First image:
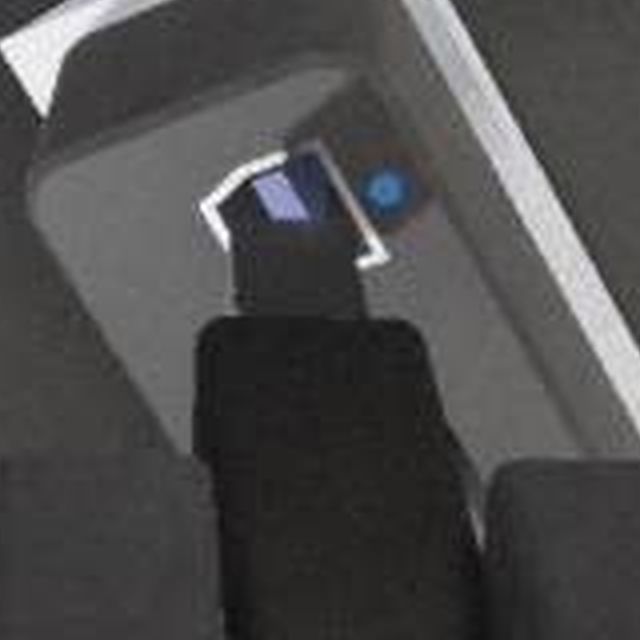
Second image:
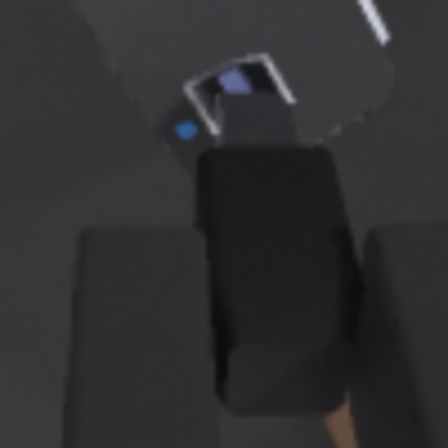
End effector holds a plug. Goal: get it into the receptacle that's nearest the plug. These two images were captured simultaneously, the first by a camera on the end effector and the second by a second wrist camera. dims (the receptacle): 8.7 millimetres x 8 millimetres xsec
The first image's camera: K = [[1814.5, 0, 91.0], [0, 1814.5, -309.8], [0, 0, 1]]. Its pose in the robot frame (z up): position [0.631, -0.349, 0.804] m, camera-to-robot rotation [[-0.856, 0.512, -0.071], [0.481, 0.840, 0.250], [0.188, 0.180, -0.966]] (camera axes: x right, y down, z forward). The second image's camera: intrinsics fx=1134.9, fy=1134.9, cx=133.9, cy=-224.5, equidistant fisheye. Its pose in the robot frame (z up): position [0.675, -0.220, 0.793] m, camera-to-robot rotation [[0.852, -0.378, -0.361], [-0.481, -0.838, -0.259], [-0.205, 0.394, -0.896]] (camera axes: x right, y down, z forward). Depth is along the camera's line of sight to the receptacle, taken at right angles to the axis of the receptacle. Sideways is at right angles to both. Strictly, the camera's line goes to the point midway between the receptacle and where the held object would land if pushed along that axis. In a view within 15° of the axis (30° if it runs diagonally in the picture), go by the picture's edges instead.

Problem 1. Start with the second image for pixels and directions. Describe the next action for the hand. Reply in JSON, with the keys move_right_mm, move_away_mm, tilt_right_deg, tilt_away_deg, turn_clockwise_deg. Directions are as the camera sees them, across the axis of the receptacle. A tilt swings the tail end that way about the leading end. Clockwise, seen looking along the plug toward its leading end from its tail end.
{"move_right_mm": 0.0, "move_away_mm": 0.0, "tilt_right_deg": 8, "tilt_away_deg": -1, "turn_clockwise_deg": -29}
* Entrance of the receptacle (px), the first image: [289, 222]
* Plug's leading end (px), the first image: [285, 271]
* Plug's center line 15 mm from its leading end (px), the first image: [311, 436]
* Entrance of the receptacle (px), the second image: [242, 98]
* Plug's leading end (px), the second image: [251, 121]
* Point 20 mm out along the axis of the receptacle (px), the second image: [285, 203]
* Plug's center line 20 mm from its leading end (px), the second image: [269, 246]
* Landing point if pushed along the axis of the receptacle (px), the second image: [242, 98]
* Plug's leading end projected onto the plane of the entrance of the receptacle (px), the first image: [288, 222]
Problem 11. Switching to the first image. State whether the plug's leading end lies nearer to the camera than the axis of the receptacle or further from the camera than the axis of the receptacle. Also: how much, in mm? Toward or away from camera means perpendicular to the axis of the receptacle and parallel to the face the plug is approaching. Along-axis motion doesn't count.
0 mm
